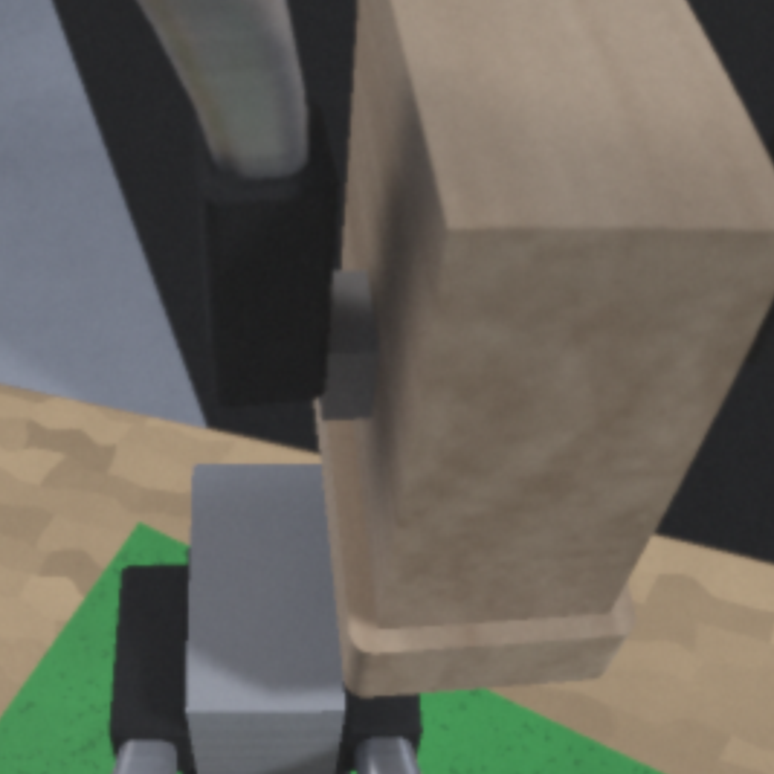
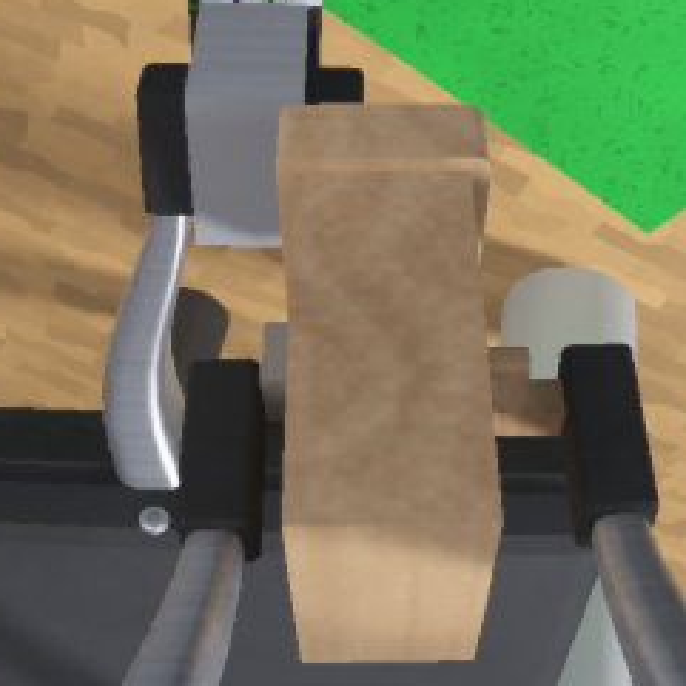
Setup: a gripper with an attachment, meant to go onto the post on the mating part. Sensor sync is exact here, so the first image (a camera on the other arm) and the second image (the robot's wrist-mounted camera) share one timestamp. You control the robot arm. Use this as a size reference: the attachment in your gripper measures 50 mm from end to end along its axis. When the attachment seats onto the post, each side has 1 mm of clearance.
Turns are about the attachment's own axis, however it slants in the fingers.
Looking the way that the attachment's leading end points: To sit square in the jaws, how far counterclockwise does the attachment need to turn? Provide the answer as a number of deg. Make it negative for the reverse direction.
3

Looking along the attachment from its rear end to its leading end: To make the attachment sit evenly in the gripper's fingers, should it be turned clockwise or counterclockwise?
Counterclockwise

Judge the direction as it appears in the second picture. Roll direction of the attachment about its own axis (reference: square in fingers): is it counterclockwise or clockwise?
Clockwise
